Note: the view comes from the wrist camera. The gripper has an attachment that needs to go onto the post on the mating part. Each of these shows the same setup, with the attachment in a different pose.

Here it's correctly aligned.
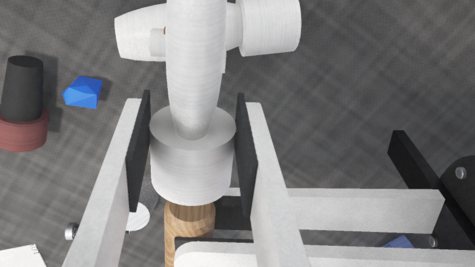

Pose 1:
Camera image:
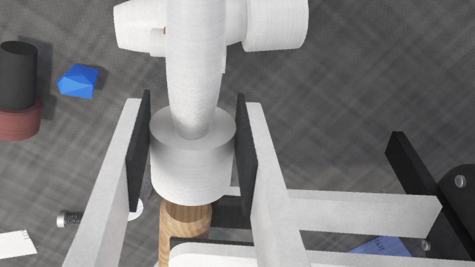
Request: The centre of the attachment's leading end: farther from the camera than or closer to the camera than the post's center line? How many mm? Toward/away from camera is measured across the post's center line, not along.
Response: Farther, 2.7 mm
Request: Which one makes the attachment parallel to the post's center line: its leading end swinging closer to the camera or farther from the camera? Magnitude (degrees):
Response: Farther, 3.1°
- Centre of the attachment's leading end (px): (190, 176)
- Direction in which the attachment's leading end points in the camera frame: [-0.02, 0.86, 0.51]

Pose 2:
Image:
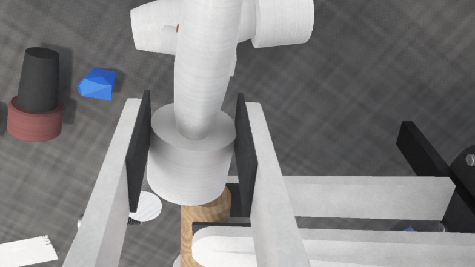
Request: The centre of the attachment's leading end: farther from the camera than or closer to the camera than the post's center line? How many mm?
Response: Closer, 5.8 mm
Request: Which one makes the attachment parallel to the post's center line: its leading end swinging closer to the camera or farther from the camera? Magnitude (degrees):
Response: 0.0°
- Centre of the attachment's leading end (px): (186, 176)
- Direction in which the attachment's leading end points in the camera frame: [-0.11, 0.85, 0.51]

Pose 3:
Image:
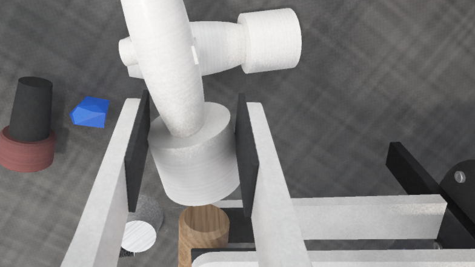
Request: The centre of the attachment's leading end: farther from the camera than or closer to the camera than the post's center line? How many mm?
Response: Closer, 3.0 mm
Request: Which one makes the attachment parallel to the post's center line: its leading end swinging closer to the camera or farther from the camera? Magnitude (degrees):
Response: Closer, 1.8°
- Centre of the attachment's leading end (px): (203, 177)
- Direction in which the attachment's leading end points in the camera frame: [0.25, 0.87, 0.43]

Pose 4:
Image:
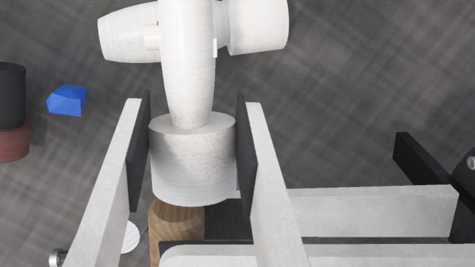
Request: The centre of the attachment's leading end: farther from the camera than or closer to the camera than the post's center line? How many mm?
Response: Farther, 1.7 mm
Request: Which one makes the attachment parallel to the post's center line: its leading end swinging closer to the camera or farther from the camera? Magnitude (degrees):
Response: Farther, 10.4°
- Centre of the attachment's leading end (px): (194, 186)
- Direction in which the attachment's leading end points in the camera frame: [0.05, 0.97, 0.22]

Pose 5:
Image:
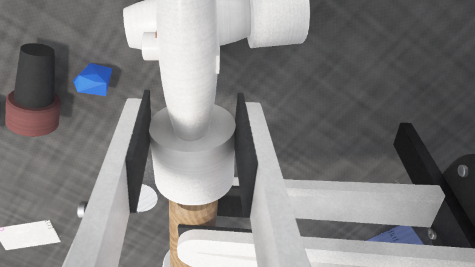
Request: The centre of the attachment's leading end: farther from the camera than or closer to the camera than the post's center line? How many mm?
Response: Closer, 4.9 mm
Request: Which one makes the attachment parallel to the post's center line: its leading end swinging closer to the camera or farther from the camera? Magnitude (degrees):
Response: Farther, 2.3°
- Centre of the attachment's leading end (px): (194, 175)
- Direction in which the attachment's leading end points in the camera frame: [0.05, 0.85, 0.53]

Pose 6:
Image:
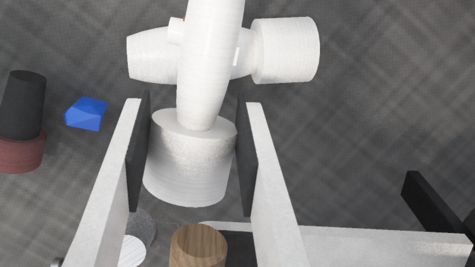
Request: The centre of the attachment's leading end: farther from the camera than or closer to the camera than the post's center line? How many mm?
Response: Farther, 7.3 mm
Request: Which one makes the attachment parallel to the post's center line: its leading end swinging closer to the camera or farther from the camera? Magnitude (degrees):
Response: Farther, 8.8°
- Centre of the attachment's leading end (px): (183, 184)
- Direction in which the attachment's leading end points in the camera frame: [-0.16, 0.95, 0.27]

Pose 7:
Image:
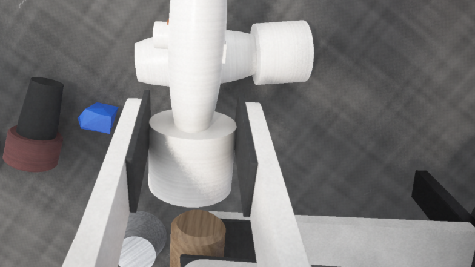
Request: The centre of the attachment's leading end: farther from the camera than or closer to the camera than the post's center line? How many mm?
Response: Farther, 0.2 mm
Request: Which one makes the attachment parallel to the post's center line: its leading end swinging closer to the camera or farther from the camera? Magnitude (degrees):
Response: 0.0°
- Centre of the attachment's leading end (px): (189, 184)
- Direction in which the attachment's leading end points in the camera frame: [-0.04, 0.95, 0.31]
